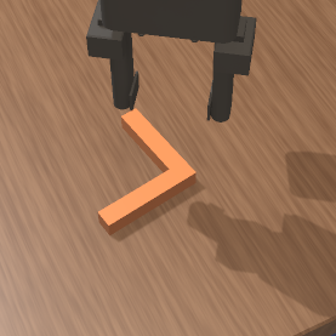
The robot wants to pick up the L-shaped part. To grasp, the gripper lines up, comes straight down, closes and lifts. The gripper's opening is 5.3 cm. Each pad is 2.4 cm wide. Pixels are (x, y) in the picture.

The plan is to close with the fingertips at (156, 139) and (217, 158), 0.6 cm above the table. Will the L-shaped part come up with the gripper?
No
